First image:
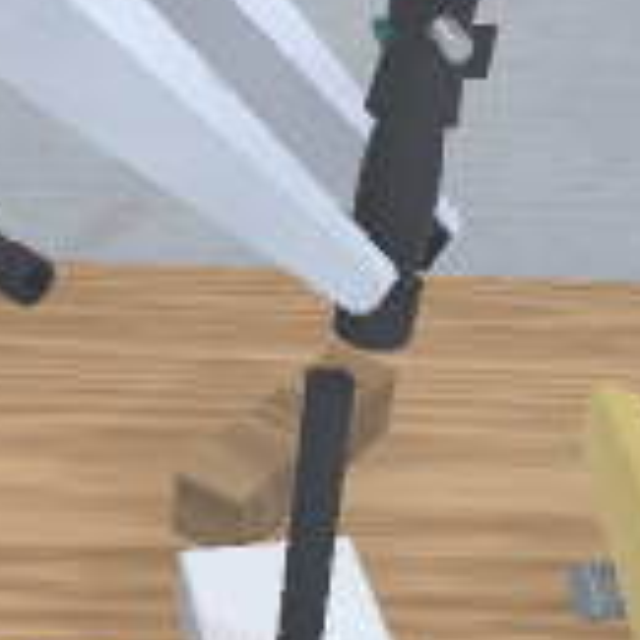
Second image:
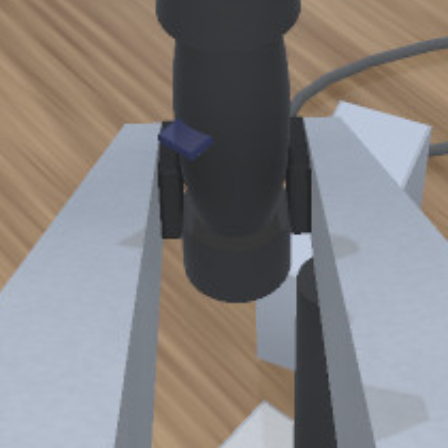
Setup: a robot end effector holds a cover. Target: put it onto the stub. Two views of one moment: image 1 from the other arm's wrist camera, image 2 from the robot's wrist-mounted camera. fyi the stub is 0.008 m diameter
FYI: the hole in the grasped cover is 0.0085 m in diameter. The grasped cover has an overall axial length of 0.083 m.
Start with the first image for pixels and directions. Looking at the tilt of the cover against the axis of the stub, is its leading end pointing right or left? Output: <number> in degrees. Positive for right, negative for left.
-2.4

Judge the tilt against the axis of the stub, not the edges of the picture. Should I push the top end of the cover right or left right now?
Left

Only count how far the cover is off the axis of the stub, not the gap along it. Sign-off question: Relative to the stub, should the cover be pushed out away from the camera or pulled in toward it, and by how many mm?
In toward the camera, 9.9 mm

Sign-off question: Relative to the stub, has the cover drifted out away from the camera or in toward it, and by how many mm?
Out away from the camera, 9.9 mm

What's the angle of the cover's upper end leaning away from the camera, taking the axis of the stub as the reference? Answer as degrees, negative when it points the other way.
-1.4

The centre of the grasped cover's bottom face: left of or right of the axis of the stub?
right
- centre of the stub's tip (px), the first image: [330, 380]
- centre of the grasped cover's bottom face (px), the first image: [372, 329]
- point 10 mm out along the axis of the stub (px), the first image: [337, 326]
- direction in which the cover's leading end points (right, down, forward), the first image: [-0.11, 0.85, 0.51]
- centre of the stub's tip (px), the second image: [328, 279]
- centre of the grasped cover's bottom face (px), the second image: [237, 262]
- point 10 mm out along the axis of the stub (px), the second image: [331, 229]
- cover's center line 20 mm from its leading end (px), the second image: [233, 146]
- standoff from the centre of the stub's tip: 4.1 mm
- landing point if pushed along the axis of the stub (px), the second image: [238, 282]
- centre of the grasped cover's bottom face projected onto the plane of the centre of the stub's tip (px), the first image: [369, 351]
